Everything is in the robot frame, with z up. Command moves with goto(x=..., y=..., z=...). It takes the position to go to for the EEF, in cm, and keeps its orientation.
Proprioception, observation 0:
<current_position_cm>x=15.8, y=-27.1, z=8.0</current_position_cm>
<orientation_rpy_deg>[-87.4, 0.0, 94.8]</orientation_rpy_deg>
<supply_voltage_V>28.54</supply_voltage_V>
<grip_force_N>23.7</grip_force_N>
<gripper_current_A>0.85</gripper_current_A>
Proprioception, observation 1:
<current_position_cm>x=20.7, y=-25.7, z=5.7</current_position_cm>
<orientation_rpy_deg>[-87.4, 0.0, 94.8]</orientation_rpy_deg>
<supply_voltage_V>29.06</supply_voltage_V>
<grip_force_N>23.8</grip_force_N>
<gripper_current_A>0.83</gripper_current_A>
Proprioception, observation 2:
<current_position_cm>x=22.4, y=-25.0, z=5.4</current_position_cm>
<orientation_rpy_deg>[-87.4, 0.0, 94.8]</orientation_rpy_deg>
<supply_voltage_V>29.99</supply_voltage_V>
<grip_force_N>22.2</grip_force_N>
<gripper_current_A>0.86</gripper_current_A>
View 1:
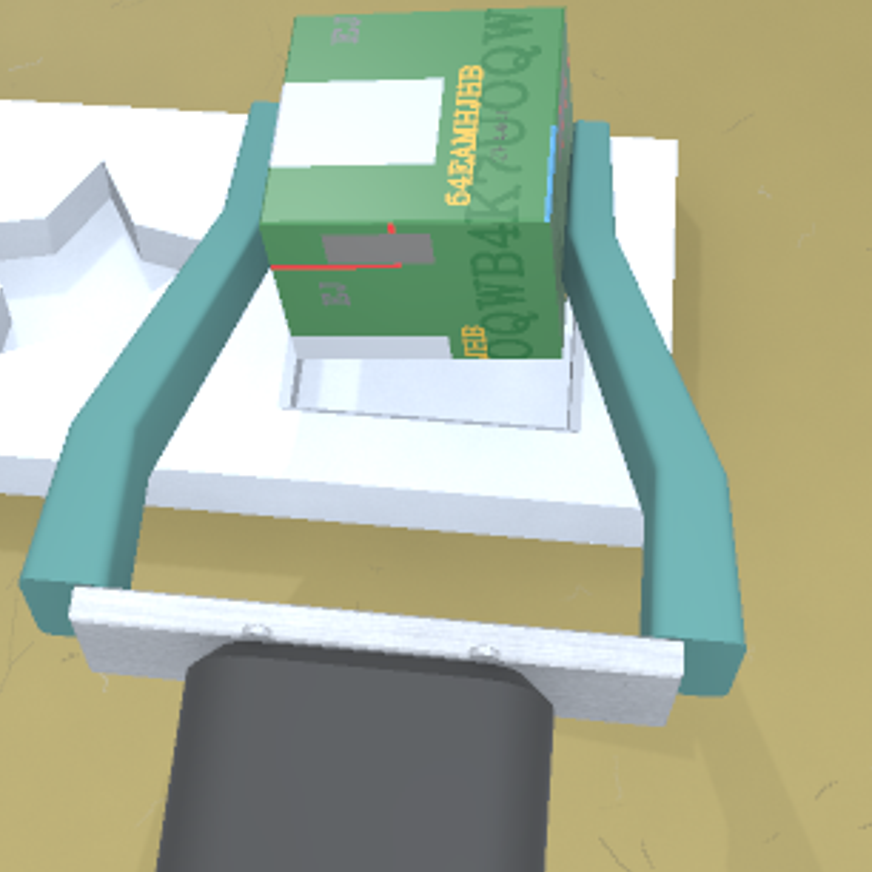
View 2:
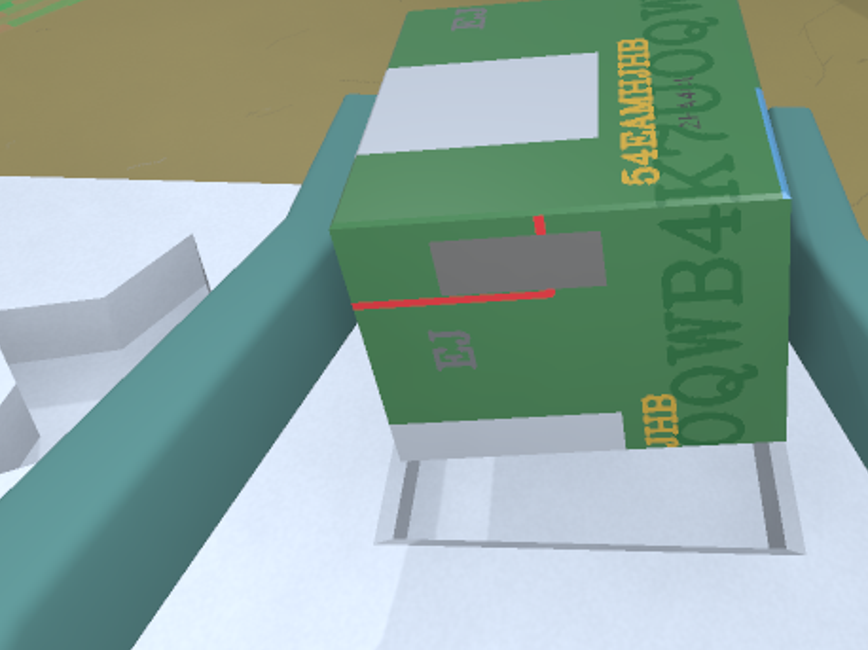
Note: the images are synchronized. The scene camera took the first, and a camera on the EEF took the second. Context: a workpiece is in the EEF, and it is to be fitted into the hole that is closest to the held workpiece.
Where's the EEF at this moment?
x=22.4, y=-25.0, z=5.4
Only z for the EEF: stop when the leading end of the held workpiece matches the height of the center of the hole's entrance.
goto(x=22.4, y=-25.0, z=4.0)
